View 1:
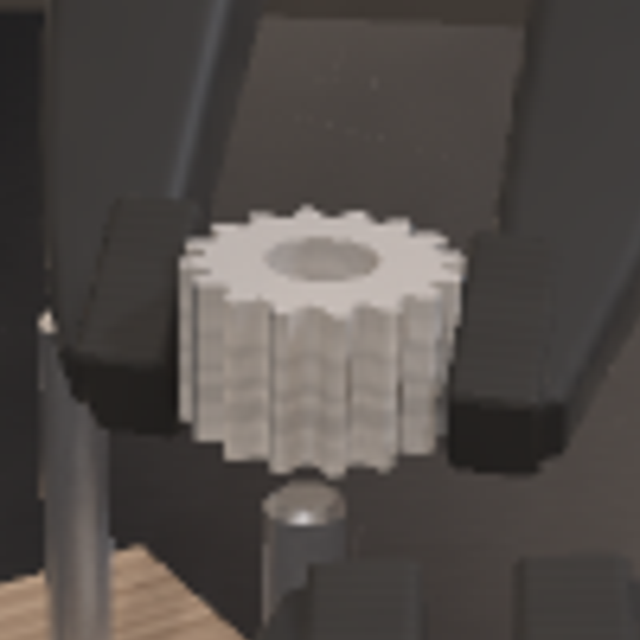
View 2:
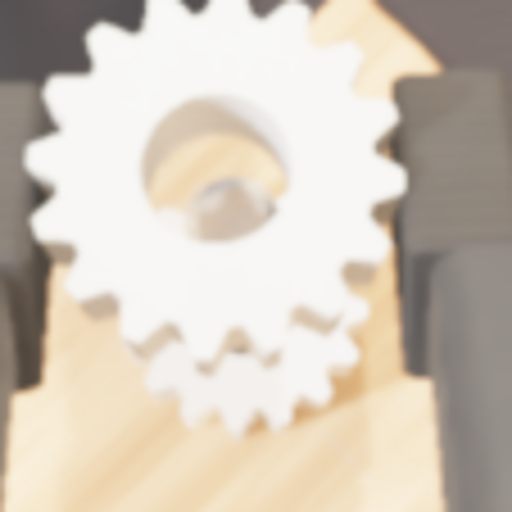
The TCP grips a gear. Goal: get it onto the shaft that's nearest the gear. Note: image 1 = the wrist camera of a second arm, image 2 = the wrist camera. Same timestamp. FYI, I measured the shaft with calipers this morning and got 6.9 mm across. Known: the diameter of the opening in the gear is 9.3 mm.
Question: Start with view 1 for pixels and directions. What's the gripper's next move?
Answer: It's lined up and straight, so guide it straight on.
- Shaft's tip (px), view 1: [306, 496]
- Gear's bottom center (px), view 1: [317, 411]
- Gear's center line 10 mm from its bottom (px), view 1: [320, 299]
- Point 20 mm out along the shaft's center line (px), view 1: [314, 273]
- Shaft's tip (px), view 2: [233, 223]
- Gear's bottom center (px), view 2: [219, 205]
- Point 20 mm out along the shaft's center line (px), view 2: [226, 172]
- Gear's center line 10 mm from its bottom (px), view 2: [217, 178]
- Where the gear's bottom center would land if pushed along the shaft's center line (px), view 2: [222, 223]
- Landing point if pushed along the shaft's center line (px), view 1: [314, 497]
